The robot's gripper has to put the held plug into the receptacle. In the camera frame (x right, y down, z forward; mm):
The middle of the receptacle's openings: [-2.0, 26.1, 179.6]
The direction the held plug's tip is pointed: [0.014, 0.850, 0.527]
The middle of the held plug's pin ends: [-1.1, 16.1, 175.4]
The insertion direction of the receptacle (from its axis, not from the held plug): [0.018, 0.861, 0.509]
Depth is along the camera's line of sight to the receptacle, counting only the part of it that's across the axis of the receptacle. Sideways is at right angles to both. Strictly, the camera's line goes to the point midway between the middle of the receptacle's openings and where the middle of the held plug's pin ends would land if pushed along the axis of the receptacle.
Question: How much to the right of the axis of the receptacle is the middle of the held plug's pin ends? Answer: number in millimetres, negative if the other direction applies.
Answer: +1.1
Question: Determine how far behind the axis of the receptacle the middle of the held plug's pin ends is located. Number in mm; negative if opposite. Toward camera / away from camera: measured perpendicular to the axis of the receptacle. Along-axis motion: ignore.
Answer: +1.4
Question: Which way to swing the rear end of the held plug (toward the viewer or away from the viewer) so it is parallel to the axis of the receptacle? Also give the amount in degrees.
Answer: 1 deg away
